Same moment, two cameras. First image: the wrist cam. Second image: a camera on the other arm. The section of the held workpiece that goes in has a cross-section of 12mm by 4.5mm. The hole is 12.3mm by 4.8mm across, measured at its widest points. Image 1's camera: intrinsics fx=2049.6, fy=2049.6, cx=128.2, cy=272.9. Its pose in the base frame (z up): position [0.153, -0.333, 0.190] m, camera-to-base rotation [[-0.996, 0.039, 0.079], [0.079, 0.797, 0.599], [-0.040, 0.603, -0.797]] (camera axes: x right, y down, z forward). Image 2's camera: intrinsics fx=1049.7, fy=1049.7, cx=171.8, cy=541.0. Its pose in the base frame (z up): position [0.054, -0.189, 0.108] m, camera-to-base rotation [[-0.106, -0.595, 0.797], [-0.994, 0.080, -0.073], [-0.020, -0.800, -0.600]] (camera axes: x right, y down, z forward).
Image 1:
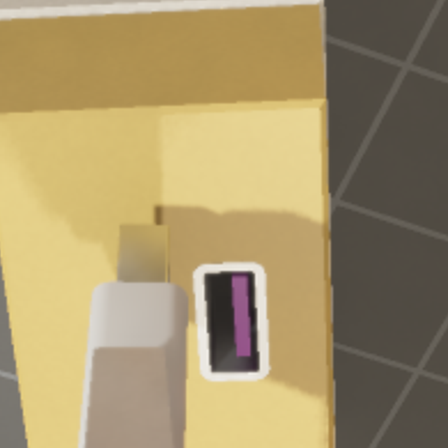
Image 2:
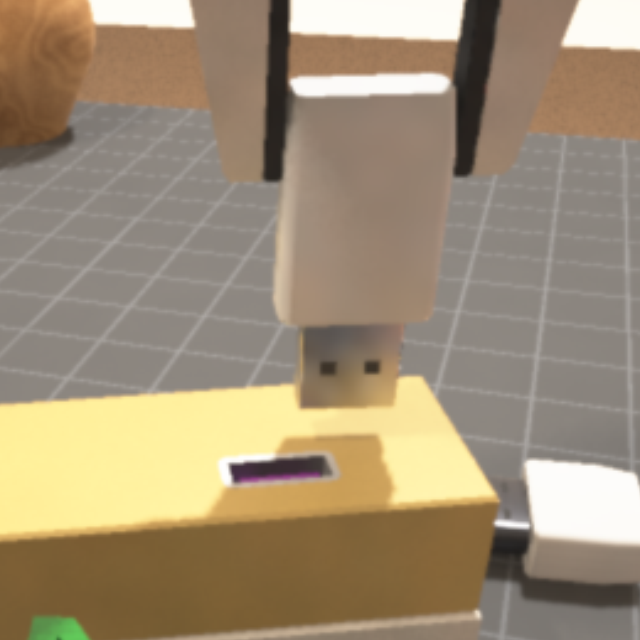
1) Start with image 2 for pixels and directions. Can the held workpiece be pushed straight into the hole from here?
No. Turn the held workpiece 5° counterclockwise, as seen from its tail end. Shift the held workpiece 7.2 mm left and 9.5 mm to the near side. Then guide it straight in.
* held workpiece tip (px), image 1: [144, 276]
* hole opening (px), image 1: [232, 322]
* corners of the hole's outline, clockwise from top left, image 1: [202, 271], [254, 269], [260, 372], [210, 373]
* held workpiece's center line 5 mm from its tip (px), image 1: [142, 310]
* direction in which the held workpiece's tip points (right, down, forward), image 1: [0.04, -0.60, 0.80]
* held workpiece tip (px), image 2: [343, 400]
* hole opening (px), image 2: [279, 469]
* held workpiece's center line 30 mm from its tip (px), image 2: [365, 154]
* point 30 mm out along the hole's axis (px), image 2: [291, 226]
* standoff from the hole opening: 4.6 mm
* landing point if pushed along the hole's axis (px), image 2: [340, 432]
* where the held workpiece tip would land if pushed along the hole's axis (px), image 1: [146, 246]
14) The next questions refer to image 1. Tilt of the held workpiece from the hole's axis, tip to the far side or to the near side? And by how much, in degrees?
0°
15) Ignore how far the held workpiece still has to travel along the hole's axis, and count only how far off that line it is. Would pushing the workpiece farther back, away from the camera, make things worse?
No
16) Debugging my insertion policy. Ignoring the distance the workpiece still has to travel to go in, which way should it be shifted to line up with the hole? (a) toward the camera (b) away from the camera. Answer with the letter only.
b
